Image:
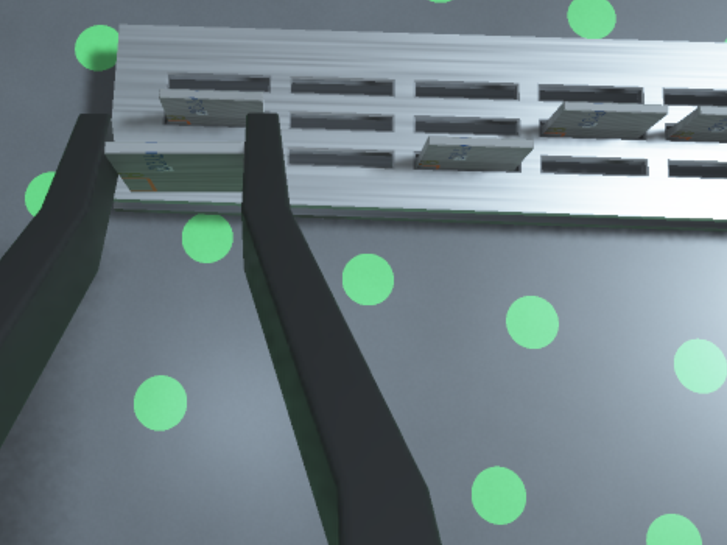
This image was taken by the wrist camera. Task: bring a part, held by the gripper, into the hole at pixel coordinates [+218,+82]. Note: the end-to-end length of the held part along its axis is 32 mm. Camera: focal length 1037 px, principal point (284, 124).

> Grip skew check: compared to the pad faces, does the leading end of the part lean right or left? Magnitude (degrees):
0 degrees
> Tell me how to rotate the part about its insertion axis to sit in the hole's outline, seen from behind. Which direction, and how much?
Clockwise, 2 degrees
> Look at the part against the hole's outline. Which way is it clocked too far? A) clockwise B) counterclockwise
B
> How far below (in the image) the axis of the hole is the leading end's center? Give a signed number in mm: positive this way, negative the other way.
36.6
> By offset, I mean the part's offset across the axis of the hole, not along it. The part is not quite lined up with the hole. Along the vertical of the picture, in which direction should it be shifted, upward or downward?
Upward
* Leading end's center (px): (191, 187)
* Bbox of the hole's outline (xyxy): [167, 74, 269, 90]
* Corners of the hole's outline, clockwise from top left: (168, 74), (269, 77), (268, 90), (167, 87)
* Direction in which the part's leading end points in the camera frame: [0.00, 0.27, 0.96]
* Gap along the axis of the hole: 44.4 mm
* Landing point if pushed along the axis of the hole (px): (207, 226)
